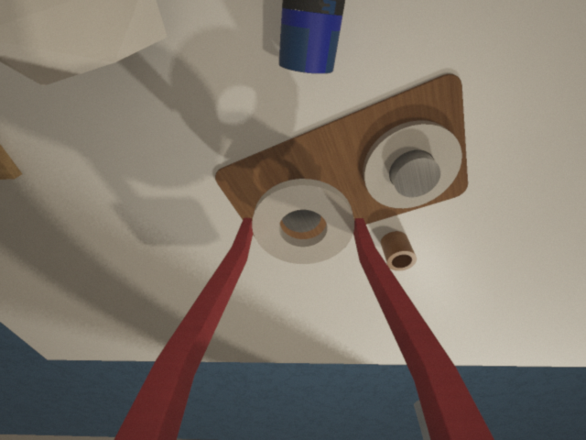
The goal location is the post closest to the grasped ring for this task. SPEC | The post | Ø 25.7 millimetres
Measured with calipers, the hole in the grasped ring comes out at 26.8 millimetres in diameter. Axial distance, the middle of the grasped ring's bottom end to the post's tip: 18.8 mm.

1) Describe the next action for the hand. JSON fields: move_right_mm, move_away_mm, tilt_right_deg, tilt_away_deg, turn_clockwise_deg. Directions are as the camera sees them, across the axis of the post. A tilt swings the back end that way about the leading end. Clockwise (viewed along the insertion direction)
{"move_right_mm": -1.1, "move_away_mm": 11.2, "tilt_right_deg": 0, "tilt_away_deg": 0, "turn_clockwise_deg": 0}
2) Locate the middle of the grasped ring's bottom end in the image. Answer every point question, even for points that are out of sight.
(303, 221)
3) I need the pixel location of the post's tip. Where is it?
(301, 217)
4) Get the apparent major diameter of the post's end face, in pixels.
40 px
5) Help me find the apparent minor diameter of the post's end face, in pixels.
31 px
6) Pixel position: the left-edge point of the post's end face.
(281, 217)
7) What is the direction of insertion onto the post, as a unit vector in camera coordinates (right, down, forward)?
[0.03, -0.62, 0.79]
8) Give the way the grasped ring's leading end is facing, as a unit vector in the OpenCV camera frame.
[0.03, -0.62, 0.79]
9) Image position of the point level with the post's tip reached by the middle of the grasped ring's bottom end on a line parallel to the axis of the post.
(302, 203)
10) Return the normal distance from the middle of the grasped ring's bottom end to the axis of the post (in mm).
11 mm
